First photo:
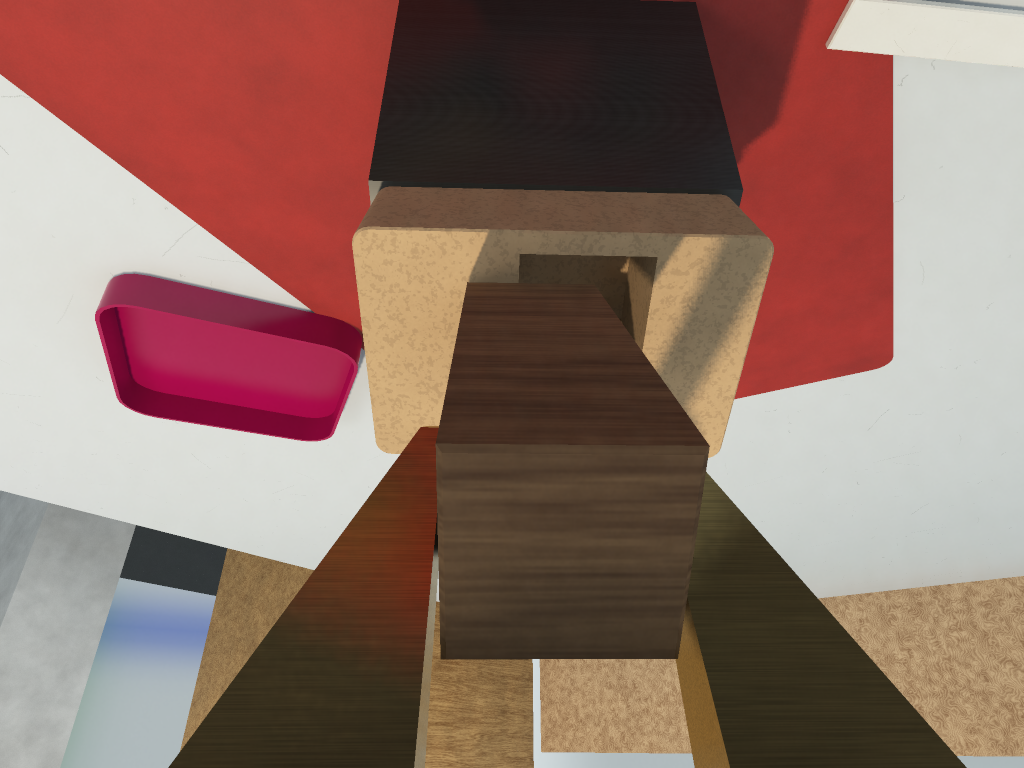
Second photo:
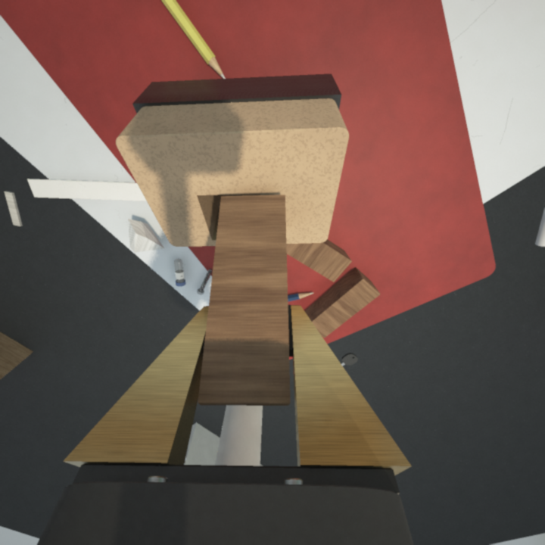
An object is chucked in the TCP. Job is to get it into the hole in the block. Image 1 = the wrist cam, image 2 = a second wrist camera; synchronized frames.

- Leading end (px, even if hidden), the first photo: [528, 343]

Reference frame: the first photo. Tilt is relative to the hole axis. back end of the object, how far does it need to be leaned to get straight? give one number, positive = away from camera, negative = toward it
+12°

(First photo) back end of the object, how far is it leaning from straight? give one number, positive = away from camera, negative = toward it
-12°
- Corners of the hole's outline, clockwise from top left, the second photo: [196, 195], [260, 193], [264, 238], [211, 240]
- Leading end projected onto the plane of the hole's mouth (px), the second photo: [256, 210]
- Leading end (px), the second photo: [256, 214]
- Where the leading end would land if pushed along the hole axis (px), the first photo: [528, 336]
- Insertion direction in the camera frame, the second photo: [0.00, -0.80, 0.60]
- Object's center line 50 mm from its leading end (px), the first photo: [540, 412]
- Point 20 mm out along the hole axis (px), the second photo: [230, 241]
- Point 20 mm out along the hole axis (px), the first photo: [590, 352]

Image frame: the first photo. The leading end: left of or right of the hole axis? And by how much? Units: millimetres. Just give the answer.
Left, 16.3 mm

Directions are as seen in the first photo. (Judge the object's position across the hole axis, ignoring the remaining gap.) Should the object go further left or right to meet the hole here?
right
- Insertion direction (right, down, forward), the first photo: [-0.01, -0.55, 0.83]
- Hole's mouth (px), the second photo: [233, 219]
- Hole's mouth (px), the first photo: [582, 317]
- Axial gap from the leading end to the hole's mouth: 4.1 mm

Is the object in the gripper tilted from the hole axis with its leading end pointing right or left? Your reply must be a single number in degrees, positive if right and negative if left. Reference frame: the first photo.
-3

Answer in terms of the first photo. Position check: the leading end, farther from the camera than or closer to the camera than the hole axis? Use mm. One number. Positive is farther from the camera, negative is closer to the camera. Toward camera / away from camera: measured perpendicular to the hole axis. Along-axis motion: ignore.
3.8

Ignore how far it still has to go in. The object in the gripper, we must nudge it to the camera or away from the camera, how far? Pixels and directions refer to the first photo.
To the camera, 3.8 mm.

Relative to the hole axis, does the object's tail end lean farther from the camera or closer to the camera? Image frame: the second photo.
Farther
